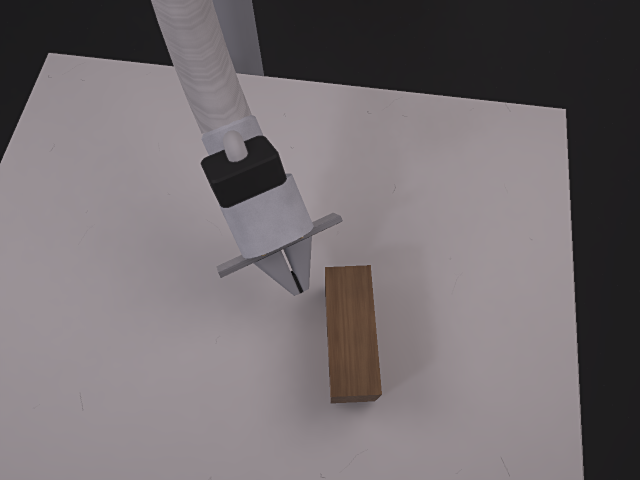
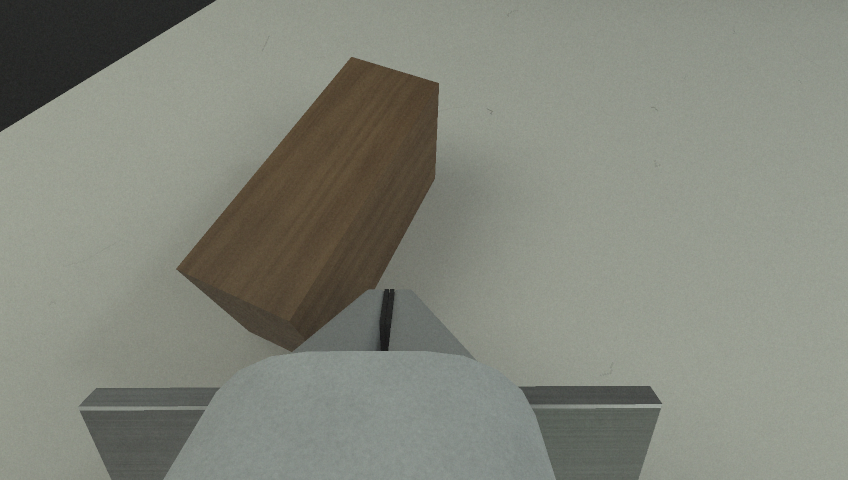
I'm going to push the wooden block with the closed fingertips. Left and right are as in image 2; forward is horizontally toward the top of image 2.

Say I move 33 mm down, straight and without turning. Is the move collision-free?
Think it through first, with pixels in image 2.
Path of the gripper's tip: (390, 310) to (395, 340)
Height above the table: 53 mm to 20 mm
Nothing is in the way.
Answer: Yes.
